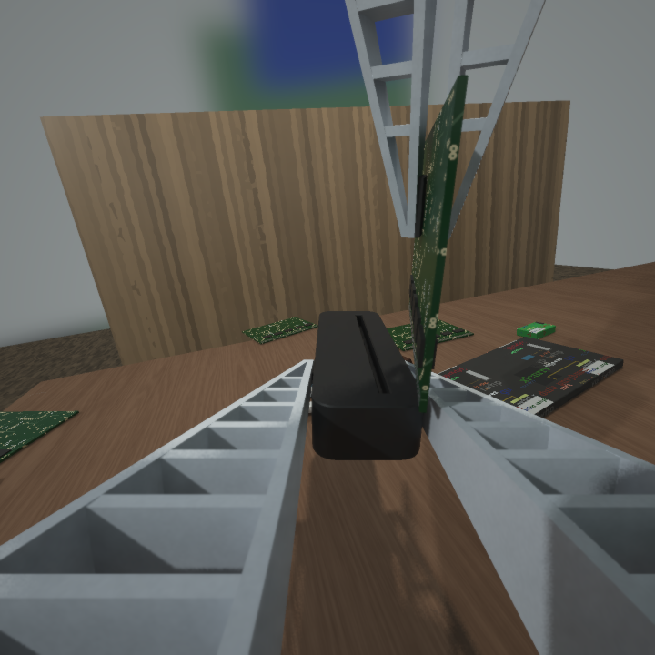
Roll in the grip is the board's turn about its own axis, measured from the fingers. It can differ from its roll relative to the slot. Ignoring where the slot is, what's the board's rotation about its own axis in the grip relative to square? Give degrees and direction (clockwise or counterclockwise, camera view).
14.4° counterclockwise
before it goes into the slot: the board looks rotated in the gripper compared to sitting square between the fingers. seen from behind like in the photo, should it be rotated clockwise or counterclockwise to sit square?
clockwise
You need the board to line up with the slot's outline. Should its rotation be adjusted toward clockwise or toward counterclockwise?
It should be adjusted toward counterclockwise.
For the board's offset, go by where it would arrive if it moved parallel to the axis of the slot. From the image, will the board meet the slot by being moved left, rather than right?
Yes
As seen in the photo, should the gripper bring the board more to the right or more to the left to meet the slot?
It should bring it more to the left.
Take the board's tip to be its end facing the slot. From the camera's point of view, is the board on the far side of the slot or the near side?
The near side
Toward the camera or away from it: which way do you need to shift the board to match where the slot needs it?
Away
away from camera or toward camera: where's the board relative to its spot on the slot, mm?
toward camera, 10 mm
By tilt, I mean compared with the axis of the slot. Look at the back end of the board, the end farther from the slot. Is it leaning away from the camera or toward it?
Toward it
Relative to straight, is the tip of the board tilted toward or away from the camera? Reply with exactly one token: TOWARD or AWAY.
AWAY
